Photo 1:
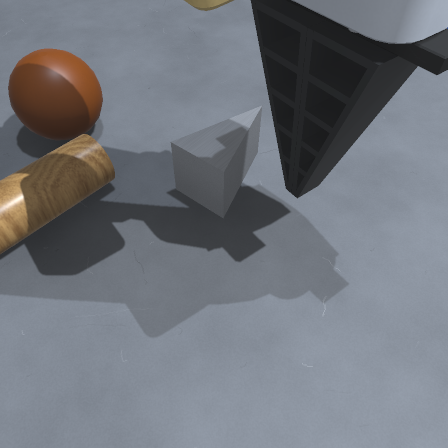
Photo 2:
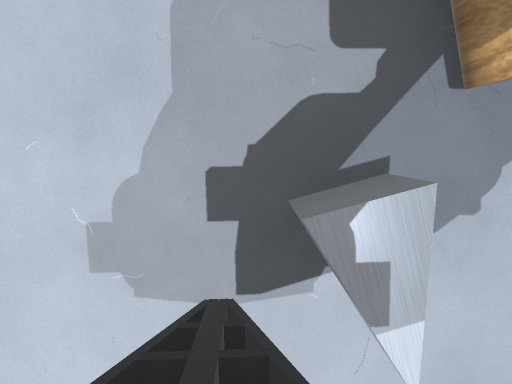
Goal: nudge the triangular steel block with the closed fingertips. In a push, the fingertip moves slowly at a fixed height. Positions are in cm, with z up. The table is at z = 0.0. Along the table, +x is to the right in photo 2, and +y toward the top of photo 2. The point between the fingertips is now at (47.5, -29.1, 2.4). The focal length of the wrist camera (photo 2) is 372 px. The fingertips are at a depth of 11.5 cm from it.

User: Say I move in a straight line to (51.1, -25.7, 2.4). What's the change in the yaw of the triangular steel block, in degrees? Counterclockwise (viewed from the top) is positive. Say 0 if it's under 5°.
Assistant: -37

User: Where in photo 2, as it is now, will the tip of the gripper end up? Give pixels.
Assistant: (337, 214)
